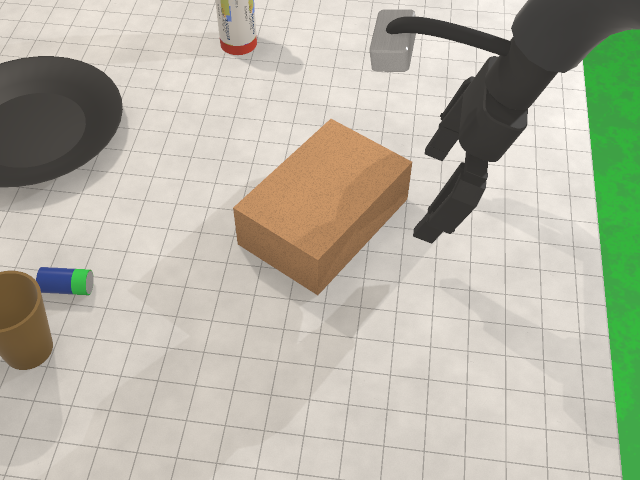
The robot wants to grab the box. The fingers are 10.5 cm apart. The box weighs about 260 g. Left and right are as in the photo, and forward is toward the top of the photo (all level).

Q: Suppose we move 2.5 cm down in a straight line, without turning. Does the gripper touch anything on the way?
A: No
